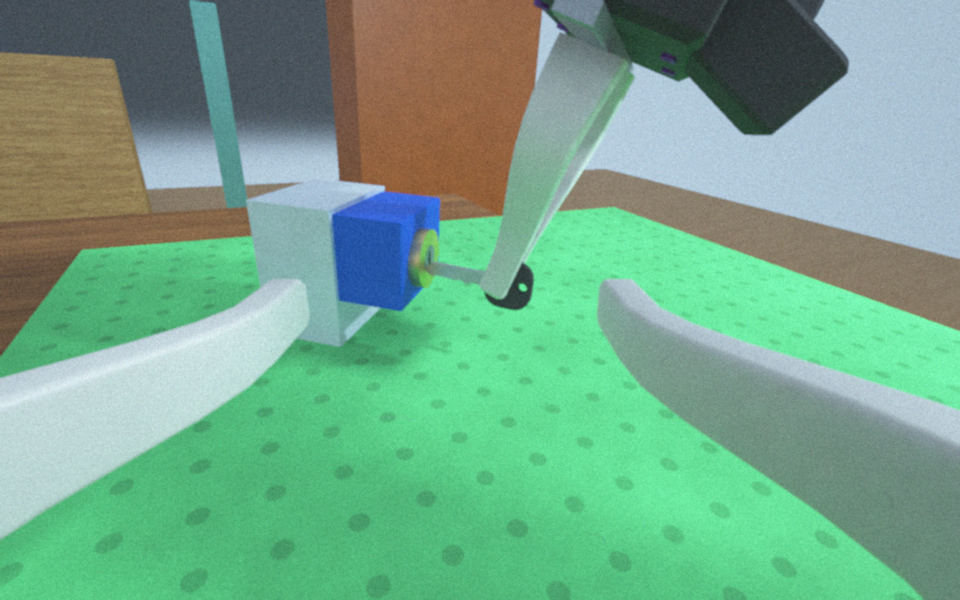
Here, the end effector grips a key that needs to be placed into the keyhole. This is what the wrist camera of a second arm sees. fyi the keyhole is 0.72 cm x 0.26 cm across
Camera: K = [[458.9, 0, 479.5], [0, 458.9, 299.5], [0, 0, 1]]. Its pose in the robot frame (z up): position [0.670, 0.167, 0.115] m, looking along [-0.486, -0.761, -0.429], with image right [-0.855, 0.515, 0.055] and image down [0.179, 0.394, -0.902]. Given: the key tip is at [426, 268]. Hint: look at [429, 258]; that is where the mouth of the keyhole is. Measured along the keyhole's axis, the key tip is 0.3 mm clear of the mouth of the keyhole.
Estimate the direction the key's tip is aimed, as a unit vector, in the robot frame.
[0.61, -0.79, 0.00]
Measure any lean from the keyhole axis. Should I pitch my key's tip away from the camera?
No.
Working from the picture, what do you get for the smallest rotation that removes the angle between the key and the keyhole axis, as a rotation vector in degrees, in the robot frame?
[0, 0, 7]
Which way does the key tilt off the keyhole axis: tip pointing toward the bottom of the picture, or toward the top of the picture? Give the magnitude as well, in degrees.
2.7 degrees up
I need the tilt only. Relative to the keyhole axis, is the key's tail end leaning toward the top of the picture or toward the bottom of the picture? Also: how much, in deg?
2.7 degrees down
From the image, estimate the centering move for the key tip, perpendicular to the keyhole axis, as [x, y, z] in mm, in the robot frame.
[-3.0, -3.0, 2.9]
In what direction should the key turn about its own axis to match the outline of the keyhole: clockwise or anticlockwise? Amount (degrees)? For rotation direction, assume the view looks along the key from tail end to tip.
Can't tell exactly from this view: somewhere between 0.0 degrees and 31.0 degrees anticlockwise. I'd look again from closer, or from another side.
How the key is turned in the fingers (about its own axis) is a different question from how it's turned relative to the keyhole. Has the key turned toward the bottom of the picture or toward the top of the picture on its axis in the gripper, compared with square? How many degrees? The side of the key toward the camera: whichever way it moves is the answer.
Hard to tell from this view: somewhere between 21.0 degrees up and 10.0 degrees down. I'd look again from closer, or from another side.
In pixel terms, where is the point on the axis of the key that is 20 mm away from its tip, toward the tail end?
[468, 276]
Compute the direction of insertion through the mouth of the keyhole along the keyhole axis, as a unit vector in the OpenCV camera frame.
[-0.97, -0.15, 0.20]
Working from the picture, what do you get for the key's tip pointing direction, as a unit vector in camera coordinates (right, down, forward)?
[-0.93, -0.20, 0.30]
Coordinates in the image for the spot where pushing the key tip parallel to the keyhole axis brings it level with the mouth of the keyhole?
[426, 268]
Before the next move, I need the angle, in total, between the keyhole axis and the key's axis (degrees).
7.1
